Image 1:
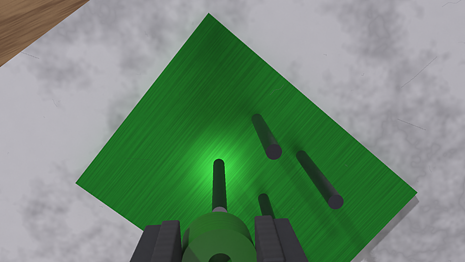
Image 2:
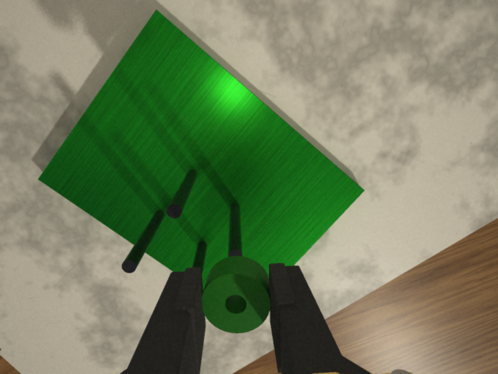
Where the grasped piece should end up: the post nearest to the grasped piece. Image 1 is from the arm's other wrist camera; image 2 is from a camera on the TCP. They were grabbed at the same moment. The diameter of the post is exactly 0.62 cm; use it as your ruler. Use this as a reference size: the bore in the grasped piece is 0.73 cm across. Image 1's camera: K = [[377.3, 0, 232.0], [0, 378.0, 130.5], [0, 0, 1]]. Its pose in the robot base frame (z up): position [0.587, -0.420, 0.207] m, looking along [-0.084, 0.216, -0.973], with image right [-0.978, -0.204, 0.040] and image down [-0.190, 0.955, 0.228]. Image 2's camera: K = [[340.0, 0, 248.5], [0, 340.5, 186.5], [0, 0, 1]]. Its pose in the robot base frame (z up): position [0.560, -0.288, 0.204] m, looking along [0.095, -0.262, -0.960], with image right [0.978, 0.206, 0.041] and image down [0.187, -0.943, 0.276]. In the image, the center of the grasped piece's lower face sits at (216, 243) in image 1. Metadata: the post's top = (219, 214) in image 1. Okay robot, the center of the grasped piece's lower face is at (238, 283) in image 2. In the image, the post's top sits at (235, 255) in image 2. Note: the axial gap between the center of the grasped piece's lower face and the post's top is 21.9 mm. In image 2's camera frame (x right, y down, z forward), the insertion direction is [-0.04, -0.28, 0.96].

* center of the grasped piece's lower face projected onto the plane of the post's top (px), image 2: (237, 255)
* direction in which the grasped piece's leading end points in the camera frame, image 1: [-0.12, -0.22, 0.97]
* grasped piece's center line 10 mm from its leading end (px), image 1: (219, 259)
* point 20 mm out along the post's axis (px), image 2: (235, 281)
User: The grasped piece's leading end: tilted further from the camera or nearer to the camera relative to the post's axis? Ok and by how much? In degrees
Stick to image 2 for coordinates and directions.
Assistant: nearer, 1°
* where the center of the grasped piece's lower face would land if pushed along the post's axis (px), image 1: (216, 214)
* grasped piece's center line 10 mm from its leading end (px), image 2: (236, 300)
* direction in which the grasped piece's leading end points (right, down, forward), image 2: [0.04, -0.29, 0.96]
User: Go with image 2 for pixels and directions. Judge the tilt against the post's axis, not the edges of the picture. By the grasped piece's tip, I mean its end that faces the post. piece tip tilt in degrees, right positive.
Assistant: 5
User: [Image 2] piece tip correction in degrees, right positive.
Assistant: -5
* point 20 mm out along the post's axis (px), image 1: (219, 240)
